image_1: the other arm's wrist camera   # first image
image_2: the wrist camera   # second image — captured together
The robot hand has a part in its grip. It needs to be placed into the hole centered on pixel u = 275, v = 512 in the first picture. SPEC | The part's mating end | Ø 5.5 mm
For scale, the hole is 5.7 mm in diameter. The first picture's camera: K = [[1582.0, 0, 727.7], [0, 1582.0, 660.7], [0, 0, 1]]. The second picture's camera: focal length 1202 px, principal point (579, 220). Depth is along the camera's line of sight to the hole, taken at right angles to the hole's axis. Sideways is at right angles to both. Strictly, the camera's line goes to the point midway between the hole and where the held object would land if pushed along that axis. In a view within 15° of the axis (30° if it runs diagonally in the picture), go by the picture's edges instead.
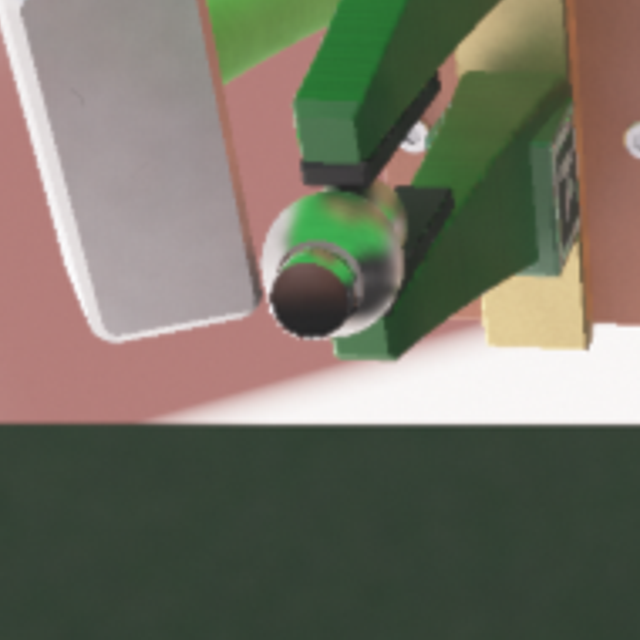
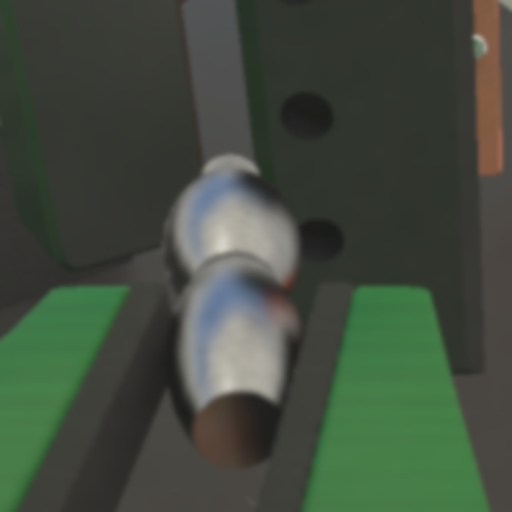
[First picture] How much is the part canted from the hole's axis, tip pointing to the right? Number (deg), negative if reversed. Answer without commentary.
1

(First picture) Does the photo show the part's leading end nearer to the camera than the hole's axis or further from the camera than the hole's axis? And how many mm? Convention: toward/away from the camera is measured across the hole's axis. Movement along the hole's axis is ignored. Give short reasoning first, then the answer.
The first picture: tip at (309, 301), hole at (275, 512)
The second picture: tip at (230, 183), hole at (306, 116)
Let g be the gap along the axis, d the offset away from the first picture's camera, and s the offset to the right in the first picture
s ≈ -4.9 mm
In the first picture it looks 13.7 mm out along the axis: 0.5 g - 0.86 d - 0.04 s = 13.7
In the second picture it looks -5.6 mm across the axis (right is positive): 0.64 d + 0.77 s = -5.6
Solving: g = 22.1 mm, d = -2.9 mm
Answer: nearer, 2.9 mm

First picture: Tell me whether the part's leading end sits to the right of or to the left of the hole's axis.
left

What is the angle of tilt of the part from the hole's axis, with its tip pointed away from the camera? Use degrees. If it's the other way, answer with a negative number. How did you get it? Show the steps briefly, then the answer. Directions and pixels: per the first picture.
Tip at (309, 301)
30 mm back along its center line: (350, 237)
If it were straight, that would be at (390, 184)
The difference has a component of 63.6 px further from the camera
At about 11.24 px/mm, that's 63.6 / 11.24 = 5.7 mm
Its rear end leans asin(5.7 / 30) = 11° that way, so its tip points nearer to the camera
Answer: -11
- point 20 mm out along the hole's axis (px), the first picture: (347, 383)
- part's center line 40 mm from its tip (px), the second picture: (237, 374)
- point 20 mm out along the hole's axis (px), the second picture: (292, 194)
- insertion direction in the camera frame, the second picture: [-0.13, -0.44, 0.89]
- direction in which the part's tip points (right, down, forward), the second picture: [-0.27, -0.32, 0.91]
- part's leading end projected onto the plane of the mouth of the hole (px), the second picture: (255, 98)
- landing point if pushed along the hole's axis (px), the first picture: (220, 428)

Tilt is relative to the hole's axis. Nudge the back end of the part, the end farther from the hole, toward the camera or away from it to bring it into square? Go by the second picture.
Away from it

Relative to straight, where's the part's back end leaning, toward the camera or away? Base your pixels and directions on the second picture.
It's leaning toward the camera.

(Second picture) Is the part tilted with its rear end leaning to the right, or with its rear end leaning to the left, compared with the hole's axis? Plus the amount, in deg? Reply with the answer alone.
right, 6°

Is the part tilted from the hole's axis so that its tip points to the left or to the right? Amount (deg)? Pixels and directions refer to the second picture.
left, 6°
